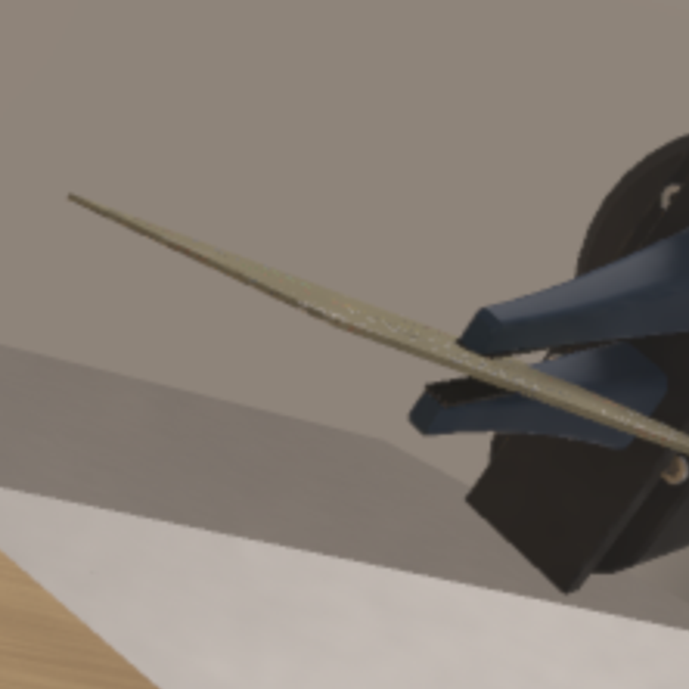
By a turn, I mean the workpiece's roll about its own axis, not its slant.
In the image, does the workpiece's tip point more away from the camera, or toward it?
toward
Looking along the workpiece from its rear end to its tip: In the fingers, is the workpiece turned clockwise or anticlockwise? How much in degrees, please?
22° clockwise
